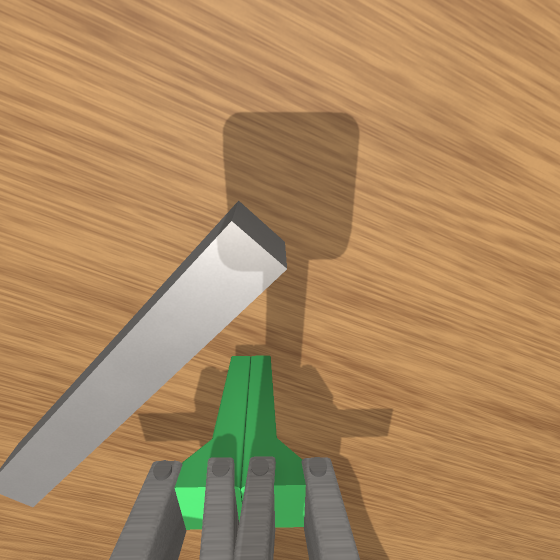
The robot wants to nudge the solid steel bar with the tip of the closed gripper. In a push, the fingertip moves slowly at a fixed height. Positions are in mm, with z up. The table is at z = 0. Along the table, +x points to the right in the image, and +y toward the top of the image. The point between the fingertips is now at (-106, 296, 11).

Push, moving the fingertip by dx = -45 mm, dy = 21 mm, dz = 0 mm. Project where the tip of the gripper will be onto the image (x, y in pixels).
(125, 334)

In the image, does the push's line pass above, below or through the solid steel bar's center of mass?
Above it

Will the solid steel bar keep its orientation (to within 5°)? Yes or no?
No
